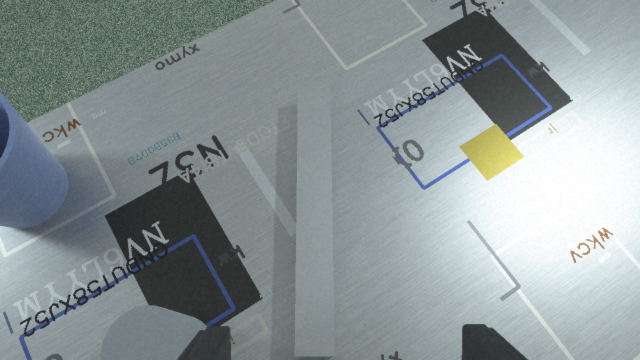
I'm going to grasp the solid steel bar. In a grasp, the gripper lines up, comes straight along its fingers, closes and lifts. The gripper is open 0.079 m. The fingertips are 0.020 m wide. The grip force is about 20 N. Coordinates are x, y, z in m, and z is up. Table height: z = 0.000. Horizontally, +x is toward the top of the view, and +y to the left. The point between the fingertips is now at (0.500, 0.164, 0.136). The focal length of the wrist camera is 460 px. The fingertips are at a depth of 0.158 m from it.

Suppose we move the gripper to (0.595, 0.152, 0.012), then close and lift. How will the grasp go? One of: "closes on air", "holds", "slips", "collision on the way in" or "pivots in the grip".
holds

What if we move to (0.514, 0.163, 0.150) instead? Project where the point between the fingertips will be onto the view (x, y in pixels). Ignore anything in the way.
(351, 310)
